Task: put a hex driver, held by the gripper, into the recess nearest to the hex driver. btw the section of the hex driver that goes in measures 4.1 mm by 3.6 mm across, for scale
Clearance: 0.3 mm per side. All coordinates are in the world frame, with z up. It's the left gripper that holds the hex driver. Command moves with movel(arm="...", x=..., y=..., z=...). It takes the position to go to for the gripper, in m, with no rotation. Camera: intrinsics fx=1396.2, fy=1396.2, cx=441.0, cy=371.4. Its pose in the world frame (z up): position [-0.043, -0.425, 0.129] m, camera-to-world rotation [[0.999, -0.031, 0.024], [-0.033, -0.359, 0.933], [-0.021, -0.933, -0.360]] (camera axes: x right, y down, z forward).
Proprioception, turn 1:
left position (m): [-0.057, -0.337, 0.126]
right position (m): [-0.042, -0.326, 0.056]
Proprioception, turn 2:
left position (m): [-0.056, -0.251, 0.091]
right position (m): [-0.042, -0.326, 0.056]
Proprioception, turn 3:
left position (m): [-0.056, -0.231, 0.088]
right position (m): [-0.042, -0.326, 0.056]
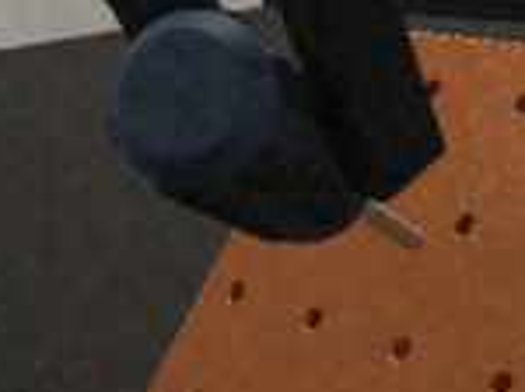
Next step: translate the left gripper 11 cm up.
movel(arm="left", x=-0.056, y=-0.231, z=0.198)
